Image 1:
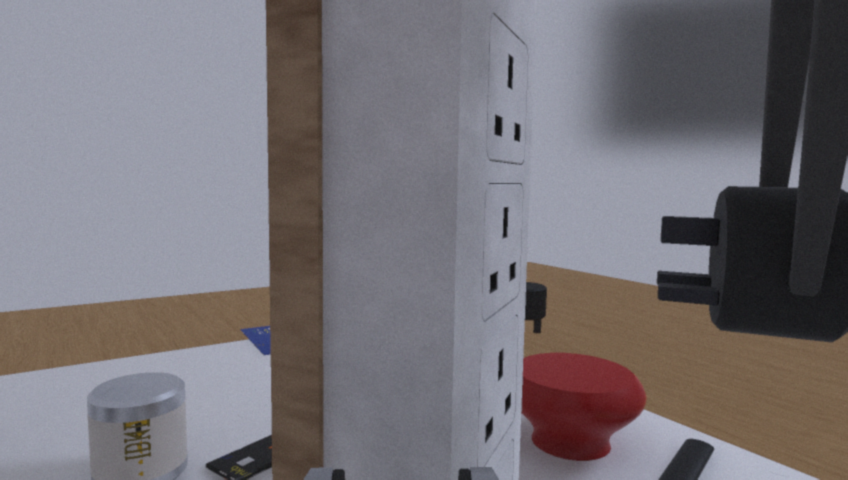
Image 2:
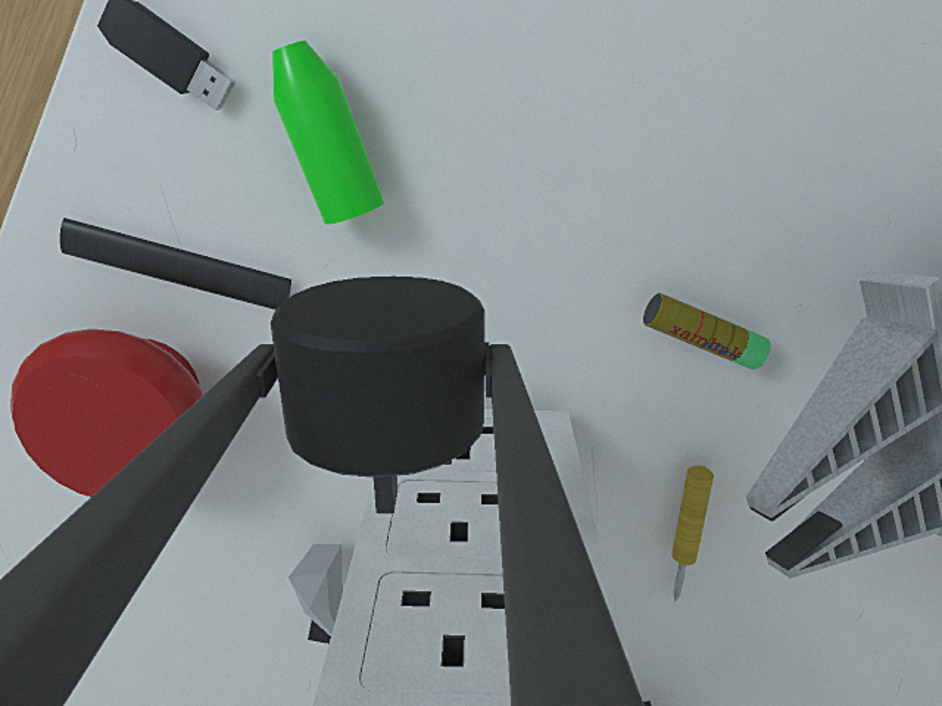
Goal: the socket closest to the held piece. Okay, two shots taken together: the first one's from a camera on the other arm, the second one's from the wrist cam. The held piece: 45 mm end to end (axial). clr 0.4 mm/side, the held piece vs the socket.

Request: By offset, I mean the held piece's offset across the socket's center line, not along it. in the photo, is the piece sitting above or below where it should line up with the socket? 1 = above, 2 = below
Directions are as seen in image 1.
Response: 1
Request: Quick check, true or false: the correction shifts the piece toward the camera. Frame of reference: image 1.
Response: True
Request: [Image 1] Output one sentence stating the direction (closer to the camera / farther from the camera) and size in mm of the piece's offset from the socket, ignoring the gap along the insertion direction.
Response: The piece is 15 mm farther from the camera.
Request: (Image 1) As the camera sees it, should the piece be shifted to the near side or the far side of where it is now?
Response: the near side
